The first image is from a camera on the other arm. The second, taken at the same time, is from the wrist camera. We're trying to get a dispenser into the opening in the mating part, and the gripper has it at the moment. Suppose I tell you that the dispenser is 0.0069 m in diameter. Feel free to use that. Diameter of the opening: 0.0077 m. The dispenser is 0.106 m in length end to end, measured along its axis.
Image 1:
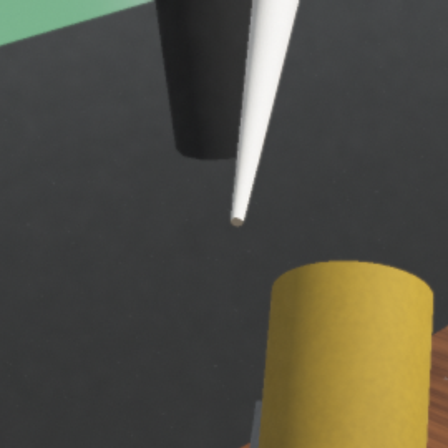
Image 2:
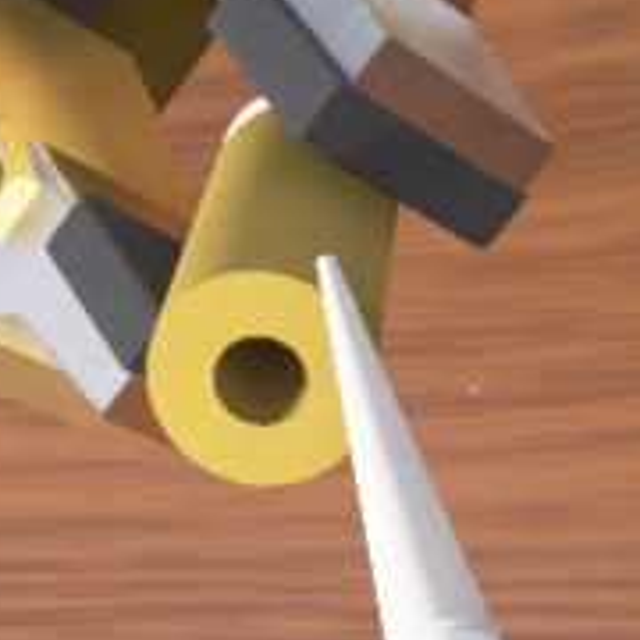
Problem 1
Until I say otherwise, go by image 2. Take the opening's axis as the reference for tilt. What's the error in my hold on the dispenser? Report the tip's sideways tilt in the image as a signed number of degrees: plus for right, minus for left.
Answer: -15°
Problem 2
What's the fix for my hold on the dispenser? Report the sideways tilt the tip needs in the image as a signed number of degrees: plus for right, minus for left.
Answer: 15°
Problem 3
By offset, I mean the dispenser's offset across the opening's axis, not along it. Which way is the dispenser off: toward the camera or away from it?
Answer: Toward the camera, 13.5 mm.
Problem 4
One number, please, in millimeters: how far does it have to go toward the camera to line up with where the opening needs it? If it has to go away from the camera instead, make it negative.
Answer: -13.5 mm
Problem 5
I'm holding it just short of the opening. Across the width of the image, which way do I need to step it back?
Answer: To the left.
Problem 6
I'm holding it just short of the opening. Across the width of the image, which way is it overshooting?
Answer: To the right.
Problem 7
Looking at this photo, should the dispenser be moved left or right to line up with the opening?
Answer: It should be moved left.
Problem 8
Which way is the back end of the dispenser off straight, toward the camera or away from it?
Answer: Away from the camera, by 8°.
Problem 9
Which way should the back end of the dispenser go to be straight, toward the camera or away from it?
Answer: Toward the camera, by 8°.
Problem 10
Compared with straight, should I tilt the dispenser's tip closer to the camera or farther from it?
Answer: Farther from the camera.
